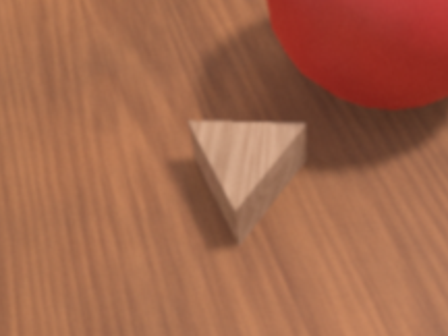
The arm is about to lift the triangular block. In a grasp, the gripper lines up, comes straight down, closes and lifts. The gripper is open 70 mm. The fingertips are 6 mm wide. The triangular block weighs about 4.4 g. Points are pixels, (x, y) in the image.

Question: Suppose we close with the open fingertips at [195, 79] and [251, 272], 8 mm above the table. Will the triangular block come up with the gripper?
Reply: Yes.
